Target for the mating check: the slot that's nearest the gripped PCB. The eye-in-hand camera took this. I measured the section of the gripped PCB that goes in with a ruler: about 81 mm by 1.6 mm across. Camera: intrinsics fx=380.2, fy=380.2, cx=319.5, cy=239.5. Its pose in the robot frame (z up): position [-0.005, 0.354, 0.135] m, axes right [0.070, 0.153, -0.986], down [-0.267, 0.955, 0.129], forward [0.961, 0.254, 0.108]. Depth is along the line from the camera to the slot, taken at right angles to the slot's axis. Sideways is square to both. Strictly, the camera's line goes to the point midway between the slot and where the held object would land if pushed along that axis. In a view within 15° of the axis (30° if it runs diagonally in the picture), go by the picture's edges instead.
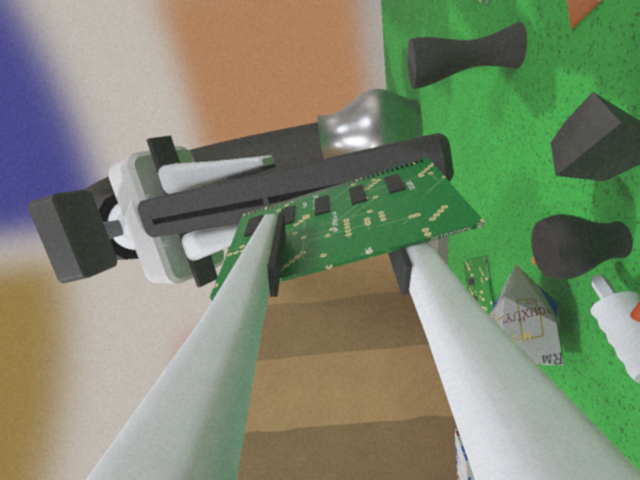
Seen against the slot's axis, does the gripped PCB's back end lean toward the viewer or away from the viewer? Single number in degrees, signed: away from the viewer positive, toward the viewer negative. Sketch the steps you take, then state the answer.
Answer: Leading end at [332, 188]
50 mm back along its center line: [338, 247]
If it were straight, that would be at [271, 217]
The difference has a component of 38.9 px toward the viewer
At about 2.8 px/mm, that's 38.9 / 2.8 = 13.9 mm
Its back end leans asin(13.9 / 50) = 16° that way, so its leading end points away from the viewer
=> -16
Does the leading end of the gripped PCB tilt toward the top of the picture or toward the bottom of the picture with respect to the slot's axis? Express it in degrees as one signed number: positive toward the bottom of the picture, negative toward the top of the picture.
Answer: -20
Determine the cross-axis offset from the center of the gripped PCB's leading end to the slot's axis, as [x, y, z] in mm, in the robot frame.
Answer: [0.7, 2.2, 2.0]
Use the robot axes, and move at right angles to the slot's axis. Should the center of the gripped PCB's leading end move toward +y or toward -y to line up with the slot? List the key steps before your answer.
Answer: Move toward the bottom of the picture ≈ 1.4 mm, along [-0.11, 0.95, -0.30]
Move away from the viewer ≈ 2.7 mm, along [0.33, 0.32, 0.89]
y: 1.4 × 0.95 + 2.7 × 0.32 = 2.2 mm
=> +y
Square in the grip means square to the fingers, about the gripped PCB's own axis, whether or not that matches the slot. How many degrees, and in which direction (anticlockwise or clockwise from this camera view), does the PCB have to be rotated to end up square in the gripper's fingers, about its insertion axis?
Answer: 17°, clockwise
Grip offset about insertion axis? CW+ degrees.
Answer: -17°
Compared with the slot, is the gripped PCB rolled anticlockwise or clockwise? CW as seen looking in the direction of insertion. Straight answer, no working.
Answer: Anticlockwise
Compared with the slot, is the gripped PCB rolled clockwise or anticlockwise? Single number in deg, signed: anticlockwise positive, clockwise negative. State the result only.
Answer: 2
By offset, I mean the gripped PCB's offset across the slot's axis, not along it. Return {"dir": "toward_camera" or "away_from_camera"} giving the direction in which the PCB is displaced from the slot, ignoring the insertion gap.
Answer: {"dir": "toward_camera"}
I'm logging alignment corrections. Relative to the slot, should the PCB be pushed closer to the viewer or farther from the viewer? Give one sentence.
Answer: It should be pushed farther from the viewer.
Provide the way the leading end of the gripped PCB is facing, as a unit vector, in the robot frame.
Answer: [0.97, -0.24, 0.04]
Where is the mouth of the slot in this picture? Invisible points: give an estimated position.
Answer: [342, 187]
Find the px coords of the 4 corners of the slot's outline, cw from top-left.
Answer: [267, 197], [433, 165], [435, 174], [269, 204]
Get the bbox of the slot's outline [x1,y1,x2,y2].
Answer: [267, 165, 435, 204]
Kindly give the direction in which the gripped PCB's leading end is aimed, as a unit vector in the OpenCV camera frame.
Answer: [-0.01, -0.48, 0.88]
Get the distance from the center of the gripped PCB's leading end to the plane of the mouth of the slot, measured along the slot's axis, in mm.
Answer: 16.3 mm
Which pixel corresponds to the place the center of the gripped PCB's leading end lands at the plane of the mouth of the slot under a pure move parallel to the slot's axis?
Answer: [346, 181]
